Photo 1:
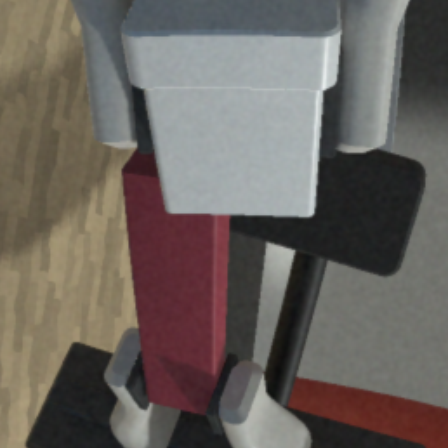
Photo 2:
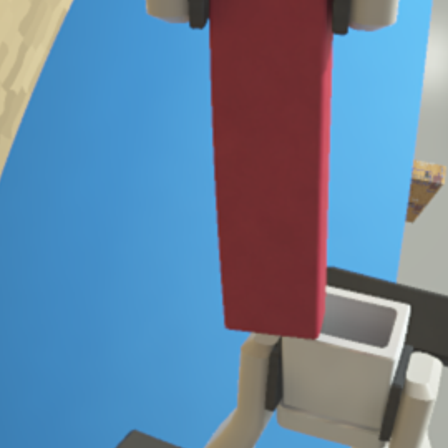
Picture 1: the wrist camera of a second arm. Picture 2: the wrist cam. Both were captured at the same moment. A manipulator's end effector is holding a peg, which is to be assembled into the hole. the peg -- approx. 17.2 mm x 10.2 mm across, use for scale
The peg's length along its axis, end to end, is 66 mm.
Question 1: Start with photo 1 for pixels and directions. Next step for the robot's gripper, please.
Tilt the peg's rear end 6 degrees right and 9 degrees away from the camera, pivoting on its leading end. Twist it 9 degrees clockwise, as seen from its rear end. Shift the peg 10 mm right and 10 mm towards the camera. Then slide it straight in.
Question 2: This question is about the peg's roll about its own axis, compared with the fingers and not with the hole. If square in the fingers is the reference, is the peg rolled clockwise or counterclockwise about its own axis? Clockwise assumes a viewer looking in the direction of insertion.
Clockwise
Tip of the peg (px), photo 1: (177, 163)
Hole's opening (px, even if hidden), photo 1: (242, 180)
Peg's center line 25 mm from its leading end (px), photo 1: (180, 270)
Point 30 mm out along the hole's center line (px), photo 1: (248, 292)
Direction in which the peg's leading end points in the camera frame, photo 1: [0.10, -0.69, -0.72]
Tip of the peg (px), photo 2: (275, 318)
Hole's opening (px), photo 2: (347, 318)
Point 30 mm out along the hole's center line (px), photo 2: (360, 190)
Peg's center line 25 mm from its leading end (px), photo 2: (273, 194)
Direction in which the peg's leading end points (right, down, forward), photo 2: [-0.03, 0.93, 0.37]
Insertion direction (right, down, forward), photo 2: [-0.05, 0.84, 0.54]
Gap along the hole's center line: 4 mm
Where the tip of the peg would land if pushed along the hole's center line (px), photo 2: (276, 330)
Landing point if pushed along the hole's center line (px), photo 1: (175, 147)
